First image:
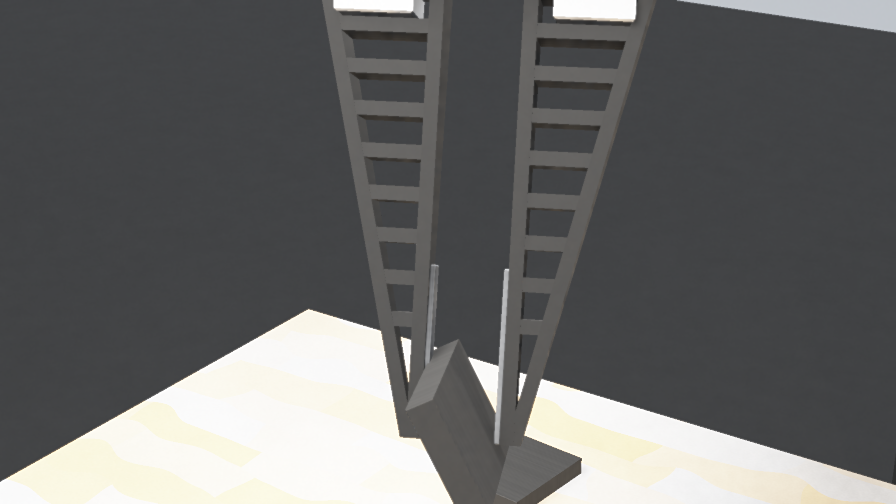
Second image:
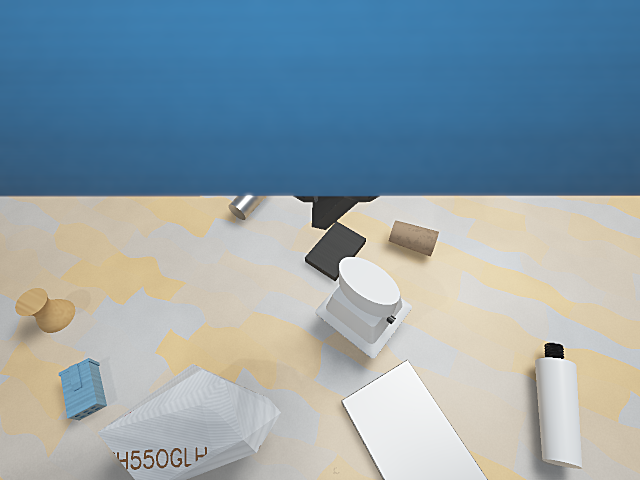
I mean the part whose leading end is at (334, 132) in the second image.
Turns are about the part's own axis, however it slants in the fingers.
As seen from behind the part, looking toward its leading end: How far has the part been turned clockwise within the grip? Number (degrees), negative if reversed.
27.6
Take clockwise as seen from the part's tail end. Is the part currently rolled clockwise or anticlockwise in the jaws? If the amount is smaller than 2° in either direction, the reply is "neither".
clockwise
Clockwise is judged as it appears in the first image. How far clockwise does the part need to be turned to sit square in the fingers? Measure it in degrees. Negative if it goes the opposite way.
27.6
